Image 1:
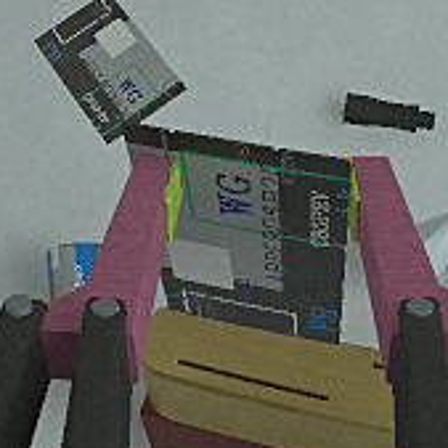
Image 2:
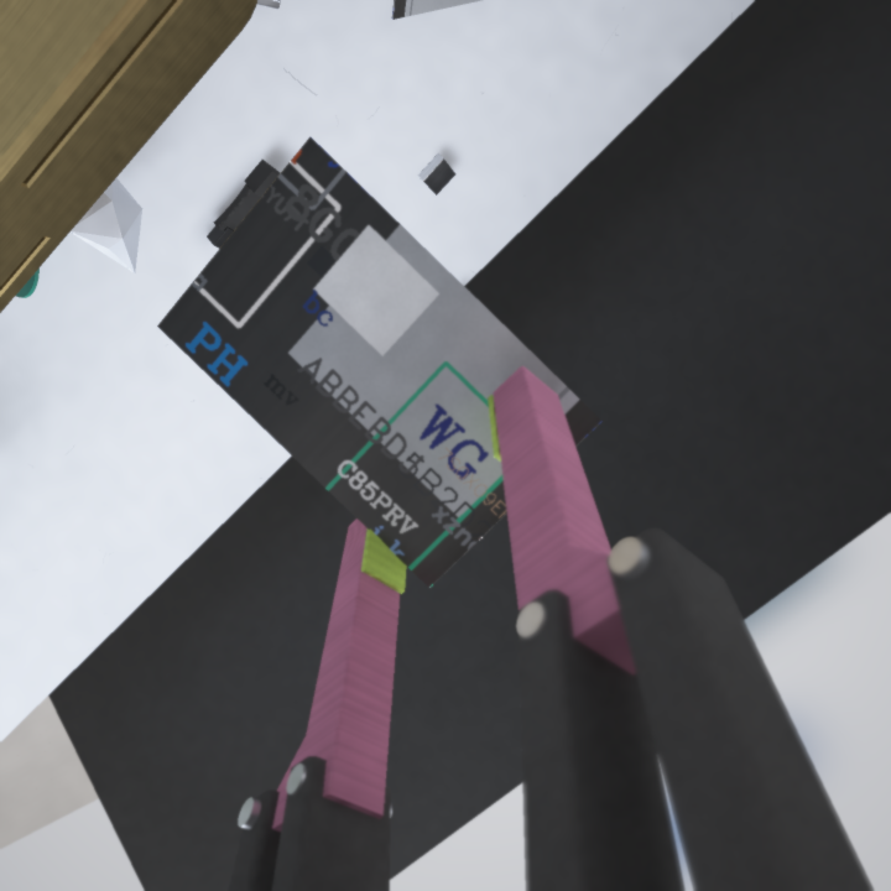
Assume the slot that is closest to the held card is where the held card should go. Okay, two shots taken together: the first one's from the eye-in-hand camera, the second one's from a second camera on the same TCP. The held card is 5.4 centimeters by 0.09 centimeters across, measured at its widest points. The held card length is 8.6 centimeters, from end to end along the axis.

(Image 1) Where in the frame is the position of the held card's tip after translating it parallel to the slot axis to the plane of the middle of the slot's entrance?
(252, 380)

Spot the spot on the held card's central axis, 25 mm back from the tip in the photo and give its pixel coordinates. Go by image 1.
(248, 285)

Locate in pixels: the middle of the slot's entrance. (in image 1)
(251, 380)

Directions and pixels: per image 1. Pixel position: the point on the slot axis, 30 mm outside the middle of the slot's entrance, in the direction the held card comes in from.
(252, 342)

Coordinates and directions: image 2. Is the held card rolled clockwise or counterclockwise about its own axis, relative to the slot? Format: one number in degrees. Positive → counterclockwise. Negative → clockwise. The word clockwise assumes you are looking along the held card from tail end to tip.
0

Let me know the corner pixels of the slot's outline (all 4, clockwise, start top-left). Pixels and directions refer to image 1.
(181, 359), (325, 395), (324, 399), (179, 362)

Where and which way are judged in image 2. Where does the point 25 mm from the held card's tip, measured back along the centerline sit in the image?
(313, 314)

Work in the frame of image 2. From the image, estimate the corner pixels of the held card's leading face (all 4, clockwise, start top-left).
(305, 141), (307, 142), (162, 321), (160, 321)

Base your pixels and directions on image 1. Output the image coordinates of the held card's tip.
(252, 327)

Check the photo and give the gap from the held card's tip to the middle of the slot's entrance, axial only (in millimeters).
41.0

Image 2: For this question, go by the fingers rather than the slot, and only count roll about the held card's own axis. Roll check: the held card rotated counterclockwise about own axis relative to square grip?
No

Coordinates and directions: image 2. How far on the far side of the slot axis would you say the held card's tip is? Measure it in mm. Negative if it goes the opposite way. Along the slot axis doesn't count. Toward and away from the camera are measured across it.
-0.1

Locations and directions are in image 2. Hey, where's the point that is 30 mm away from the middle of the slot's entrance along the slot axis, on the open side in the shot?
(197, 196)

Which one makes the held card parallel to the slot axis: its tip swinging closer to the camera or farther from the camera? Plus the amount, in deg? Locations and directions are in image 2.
1° closer

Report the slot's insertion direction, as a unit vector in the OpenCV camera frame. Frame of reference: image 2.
[-0.67, -0.74, -0.03]

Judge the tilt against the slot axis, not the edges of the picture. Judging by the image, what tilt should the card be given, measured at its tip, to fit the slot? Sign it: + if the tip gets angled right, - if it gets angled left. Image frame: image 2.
3°

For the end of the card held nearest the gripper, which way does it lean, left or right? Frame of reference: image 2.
right

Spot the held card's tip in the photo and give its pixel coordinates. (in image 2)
(231, 234)

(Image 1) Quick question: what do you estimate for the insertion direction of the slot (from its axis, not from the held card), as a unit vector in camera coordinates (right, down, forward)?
[-0.02, 0.73, 0.68]

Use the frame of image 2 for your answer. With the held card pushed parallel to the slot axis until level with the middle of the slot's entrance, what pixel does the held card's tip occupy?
(101, 93)

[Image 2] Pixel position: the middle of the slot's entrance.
(101, 92)
